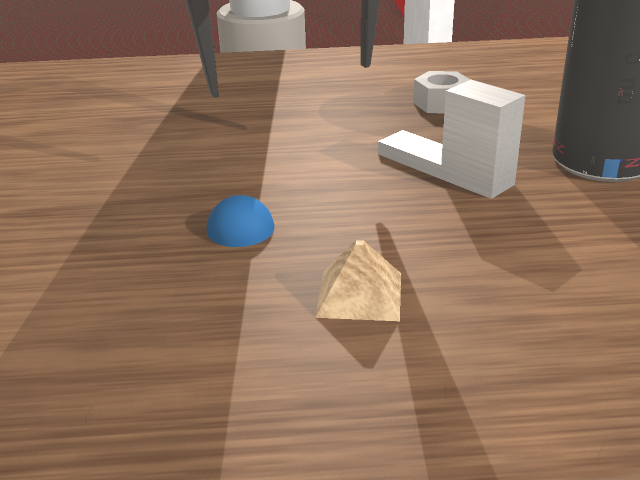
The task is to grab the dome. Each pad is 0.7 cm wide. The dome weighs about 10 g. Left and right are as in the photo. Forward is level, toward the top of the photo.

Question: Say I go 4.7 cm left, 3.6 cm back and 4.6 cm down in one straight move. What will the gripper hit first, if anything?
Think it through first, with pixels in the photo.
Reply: Path of the gripper's tip: (292, 80) to (218, 174)
Height above the table: 6.4 cm to 1.7 cm
Nothing is in the way.
Answer: Nothing
